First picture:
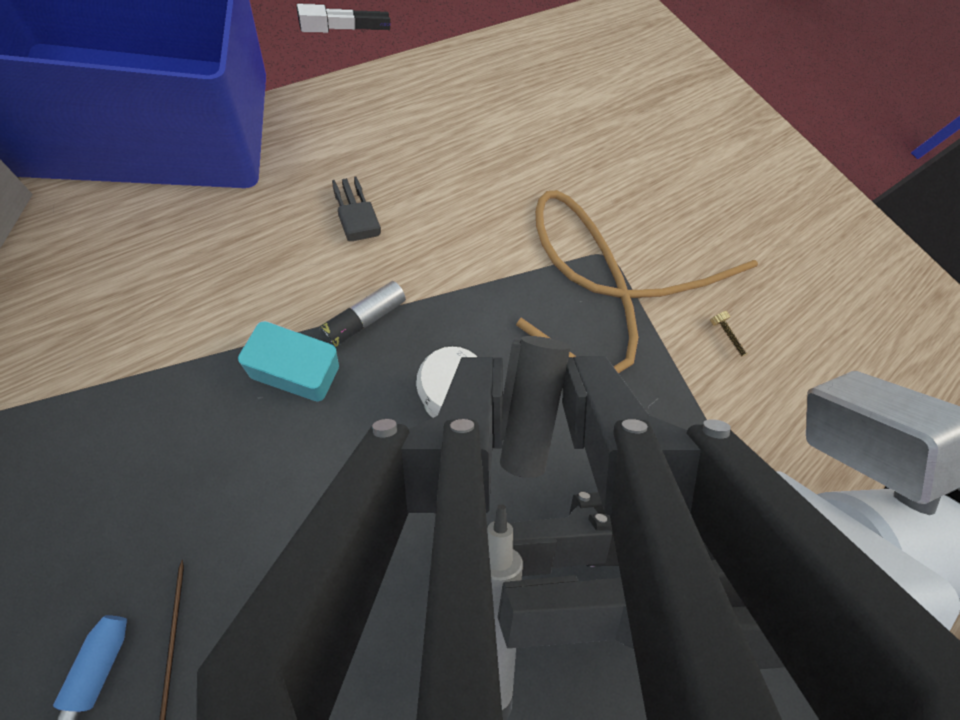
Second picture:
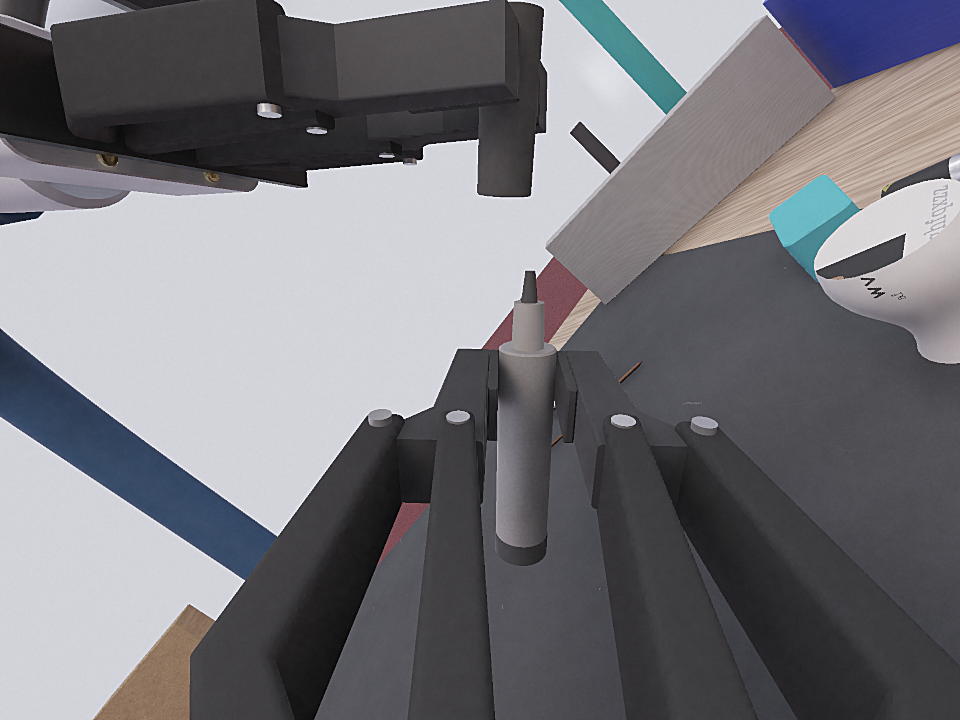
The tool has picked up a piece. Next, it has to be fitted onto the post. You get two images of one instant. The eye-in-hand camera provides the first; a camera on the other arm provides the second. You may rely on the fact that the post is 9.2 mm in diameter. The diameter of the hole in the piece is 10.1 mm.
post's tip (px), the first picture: (501, 507)
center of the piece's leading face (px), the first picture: (522, 466)
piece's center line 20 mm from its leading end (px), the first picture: (534, 403)
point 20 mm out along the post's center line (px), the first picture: (504, 452)
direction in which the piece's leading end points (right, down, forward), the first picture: [-0.15, 0.95, 0.26]
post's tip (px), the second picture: (530, 270)
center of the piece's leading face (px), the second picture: (504, 194)
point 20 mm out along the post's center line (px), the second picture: (533, 191)
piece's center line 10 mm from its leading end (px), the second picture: (506, 151)
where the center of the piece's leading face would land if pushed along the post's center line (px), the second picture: (502, 272)
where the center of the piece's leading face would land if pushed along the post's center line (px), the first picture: (518, 520)

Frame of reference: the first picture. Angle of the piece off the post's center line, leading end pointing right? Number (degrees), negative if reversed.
-6

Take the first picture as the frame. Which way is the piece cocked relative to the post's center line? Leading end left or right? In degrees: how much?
left, 6°

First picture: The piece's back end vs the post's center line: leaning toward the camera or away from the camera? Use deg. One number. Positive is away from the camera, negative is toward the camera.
+4

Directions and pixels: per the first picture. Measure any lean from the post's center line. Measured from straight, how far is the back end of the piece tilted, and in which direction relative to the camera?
4°, away from the camera

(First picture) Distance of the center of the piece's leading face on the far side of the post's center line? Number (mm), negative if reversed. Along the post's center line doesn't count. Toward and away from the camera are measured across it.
-6.0

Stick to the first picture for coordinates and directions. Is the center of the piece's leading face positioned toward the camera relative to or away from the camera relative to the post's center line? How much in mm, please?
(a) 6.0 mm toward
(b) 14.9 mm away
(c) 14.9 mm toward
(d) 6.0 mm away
a

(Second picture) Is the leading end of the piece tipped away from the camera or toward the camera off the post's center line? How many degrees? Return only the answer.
away, 7°

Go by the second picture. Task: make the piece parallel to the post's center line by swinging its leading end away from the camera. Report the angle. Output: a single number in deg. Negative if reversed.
-7
